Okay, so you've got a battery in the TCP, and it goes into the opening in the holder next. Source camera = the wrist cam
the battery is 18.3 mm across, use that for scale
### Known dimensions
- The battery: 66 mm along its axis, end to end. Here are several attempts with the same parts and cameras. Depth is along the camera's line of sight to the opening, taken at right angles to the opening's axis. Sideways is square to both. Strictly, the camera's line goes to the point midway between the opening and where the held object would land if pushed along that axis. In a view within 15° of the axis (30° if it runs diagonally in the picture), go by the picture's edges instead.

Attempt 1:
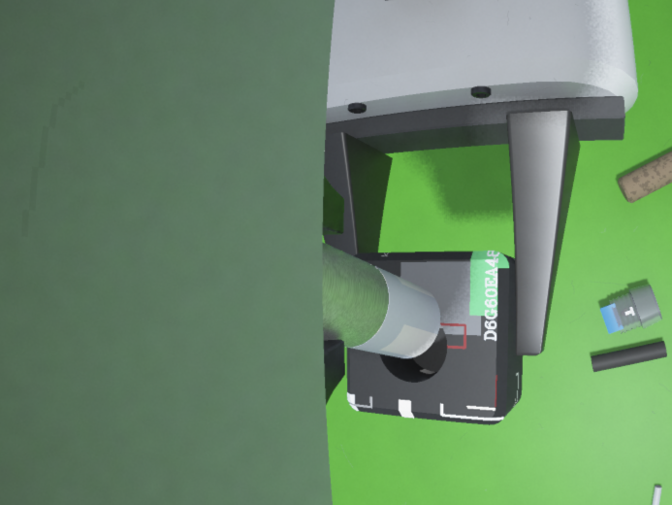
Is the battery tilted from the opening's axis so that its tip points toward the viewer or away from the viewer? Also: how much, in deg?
6 deg toward
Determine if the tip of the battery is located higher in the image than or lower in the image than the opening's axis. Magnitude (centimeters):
0.6 cm higher
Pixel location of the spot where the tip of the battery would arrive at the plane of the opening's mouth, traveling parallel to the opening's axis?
[411, 321]
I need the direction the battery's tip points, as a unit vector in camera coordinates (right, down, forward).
[0.43, 0.20, 0.88]

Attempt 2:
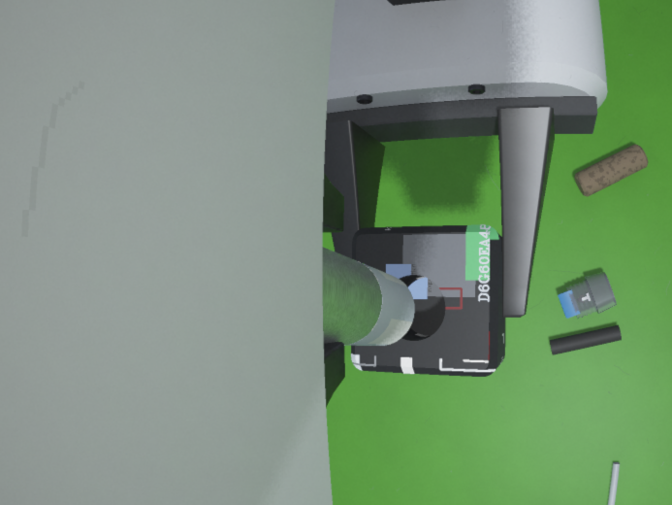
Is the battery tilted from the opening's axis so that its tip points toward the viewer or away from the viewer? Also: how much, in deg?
0 deg
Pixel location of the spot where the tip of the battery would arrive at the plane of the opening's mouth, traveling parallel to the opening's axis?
[402, 308]
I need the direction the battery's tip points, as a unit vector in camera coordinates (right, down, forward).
[0.22, 0.10, 0.97]

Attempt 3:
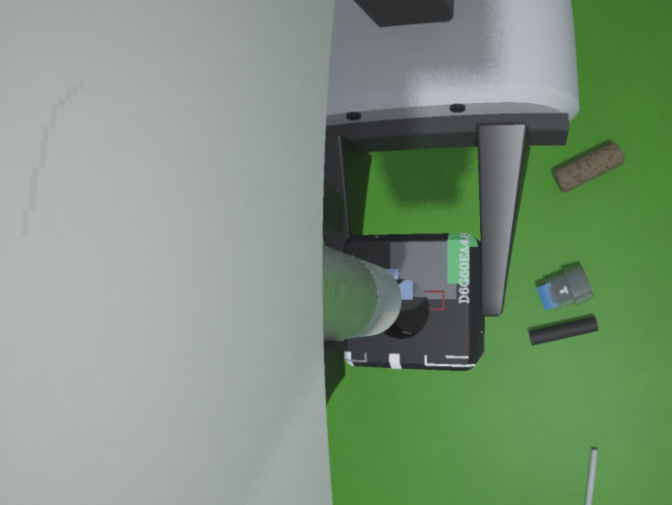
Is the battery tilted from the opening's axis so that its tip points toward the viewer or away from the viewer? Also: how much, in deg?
4 deg away
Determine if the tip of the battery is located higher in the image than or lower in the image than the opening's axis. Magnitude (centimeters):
0.4 cm higher
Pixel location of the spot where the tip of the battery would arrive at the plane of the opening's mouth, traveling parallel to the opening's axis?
[399, 296]
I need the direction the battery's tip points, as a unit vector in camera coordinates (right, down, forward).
[0.11, 0.04, 0.99]

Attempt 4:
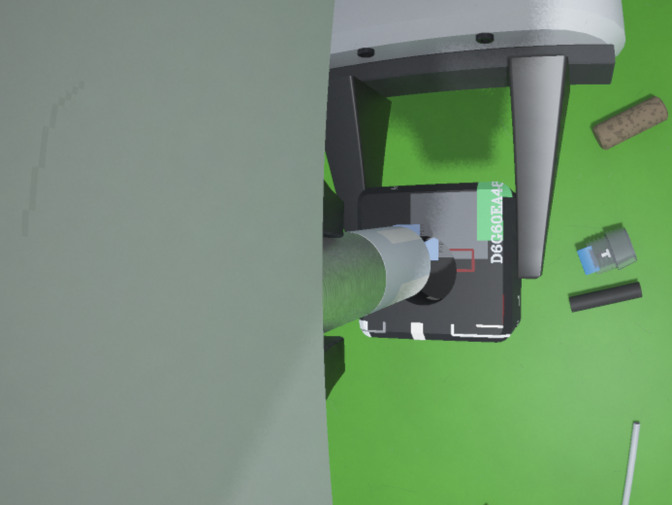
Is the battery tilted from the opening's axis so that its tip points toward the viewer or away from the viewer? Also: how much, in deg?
7 deg toward
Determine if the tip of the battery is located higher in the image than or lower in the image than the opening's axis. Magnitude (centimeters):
0.3 cm higher
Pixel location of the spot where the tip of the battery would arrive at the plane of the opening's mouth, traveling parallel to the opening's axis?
[412, 261]
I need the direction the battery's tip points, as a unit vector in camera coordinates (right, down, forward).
[0.35, -0.18, 0.92]

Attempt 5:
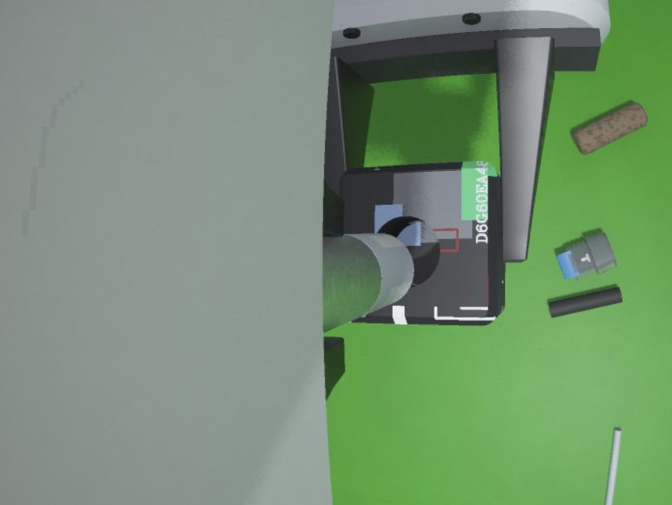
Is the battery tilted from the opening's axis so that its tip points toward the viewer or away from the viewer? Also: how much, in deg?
1 deg toward
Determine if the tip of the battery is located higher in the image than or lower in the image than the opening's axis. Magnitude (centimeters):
0.5 cm lower
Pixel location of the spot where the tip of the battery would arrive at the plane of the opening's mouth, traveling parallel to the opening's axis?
[388, 269]
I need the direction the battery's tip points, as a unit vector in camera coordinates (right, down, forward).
[0.21, -0.13, 0.97]

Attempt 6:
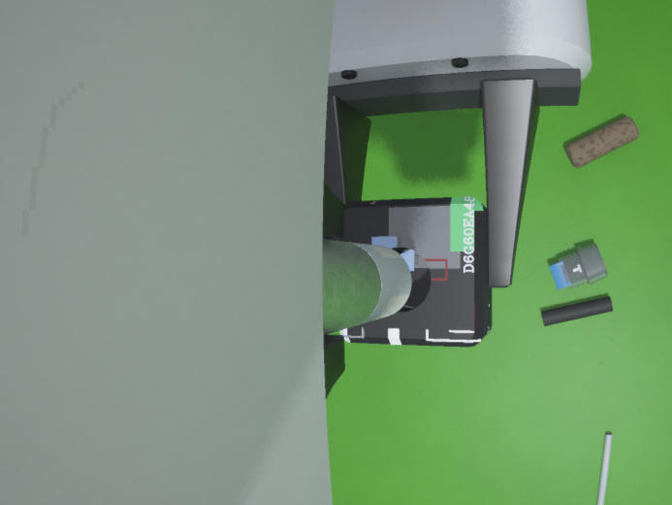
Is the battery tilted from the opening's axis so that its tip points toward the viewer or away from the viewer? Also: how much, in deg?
0 deg
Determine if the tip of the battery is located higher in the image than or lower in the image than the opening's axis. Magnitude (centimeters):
0.0 cm
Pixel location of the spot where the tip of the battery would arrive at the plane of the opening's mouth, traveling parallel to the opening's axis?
[399, 279]
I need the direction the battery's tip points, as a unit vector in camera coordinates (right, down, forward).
[0.19, -0.06, 0.98]

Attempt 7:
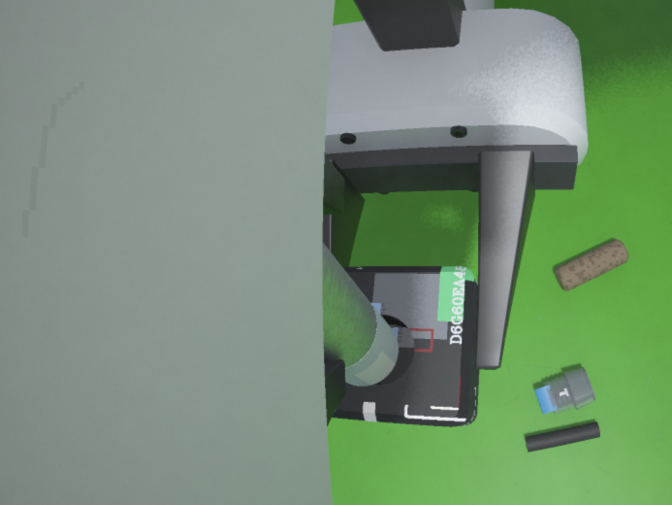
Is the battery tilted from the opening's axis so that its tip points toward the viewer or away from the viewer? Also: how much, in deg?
2 deg away
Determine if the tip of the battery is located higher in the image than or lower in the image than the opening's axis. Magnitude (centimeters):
0.2 cm lower
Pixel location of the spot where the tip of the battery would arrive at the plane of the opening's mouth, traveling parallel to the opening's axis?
[372, 354]
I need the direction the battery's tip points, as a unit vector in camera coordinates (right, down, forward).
[0.09, 0.31, 0.95]

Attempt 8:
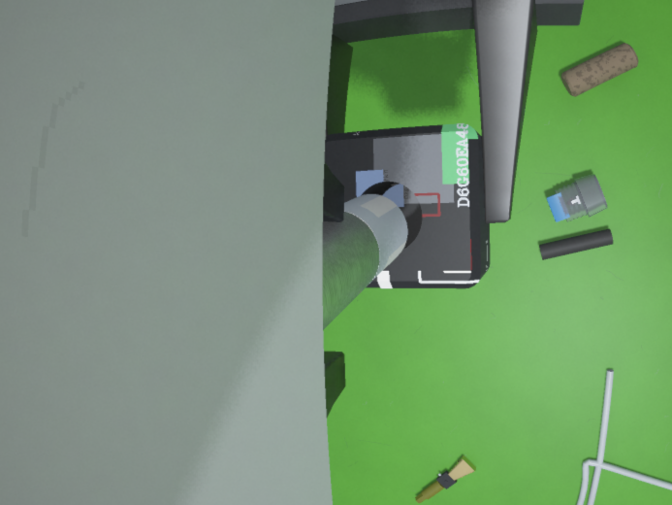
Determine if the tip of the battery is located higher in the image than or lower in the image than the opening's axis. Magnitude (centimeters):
0.3 cm lower
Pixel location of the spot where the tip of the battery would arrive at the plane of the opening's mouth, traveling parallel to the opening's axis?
[381, 227]
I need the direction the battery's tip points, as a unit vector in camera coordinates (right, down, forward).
[0.16, -0.34, 0.93]
